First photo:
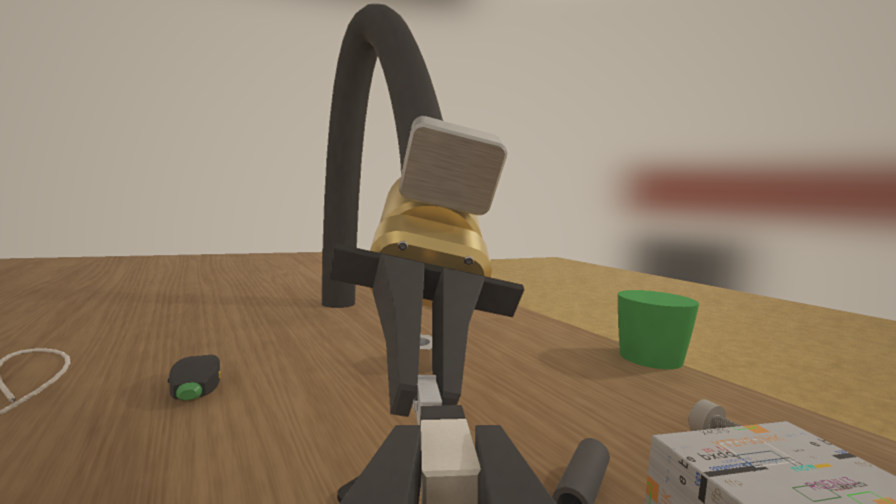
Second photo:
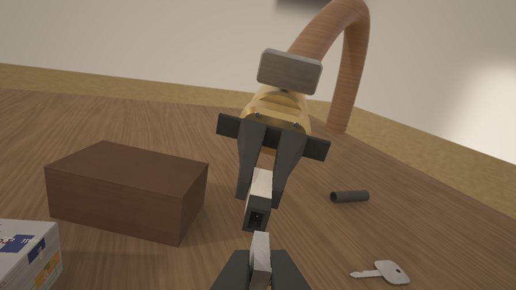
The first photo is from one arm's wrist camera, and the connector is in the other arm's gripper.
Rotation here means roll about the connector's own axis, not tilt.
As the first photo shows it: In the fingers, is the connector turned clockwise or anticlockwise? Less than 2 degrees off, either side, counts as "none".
Anticlockwise
